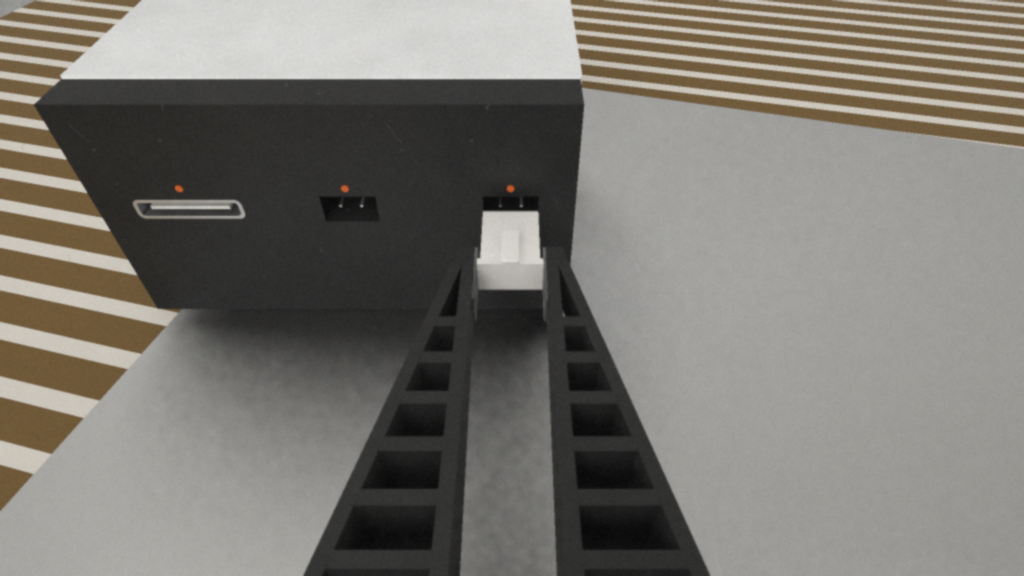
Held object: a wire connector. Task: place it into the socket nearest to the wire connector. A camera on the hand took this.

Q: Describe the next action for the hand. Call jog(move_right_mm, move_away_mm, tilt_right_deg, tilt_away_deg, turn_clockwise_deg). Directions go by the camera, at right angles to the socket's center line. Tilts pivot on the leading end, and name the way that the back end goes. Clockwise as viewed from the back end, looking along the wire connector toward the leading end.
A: jog(0.0, 0.0, 0, 0, 0)
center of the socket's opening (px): (510,209)
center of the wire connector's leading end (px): (510,222)
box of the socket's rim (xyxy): [482, 196, 538, 221]
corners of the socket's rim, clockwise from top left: (482,196), (538,196), (538,221), (483,221)
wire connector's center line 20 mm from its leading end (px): (510,273)
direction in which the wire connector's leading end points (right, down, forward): [0.00, -0.71, 0.71]
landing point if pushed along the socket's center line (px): (510,209)
